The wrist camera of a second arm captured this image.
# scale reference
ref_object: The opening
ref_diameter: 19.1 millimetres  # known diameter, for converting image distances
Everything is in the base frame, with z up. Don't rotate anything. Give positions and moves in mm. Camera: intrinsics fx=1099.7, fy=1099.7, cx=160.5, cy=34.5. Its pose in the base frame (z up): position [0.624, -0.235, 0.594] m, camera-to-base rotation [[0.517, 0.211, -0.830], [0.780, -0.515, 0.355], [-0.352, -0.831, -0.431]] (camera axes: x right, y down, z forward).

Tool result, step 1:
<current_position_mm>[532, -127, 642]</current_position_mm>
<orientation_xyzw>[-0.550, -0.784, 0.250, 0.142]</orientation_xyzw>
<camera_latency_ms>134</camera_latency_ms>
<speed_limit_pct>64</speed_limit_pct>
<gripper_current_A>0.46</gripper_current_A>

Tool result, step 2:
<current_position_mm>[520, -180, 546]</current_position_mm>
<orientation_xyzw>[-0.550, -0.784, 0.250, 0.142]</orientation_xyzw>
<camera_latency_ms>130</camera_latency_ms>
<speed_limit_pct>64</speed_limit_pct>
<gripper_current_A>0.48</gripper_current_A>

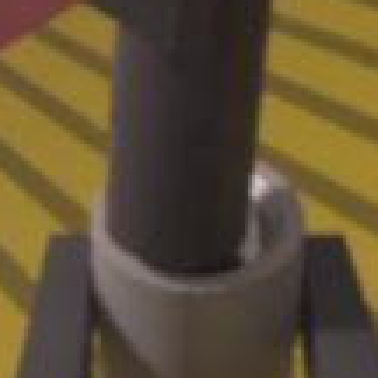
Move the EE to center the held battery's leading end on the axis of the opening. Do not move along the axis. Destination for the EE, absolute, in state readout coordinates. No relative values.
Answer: [518, -175, 545]
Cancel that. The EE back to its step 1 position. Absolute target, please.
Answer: [532, -127, 642]
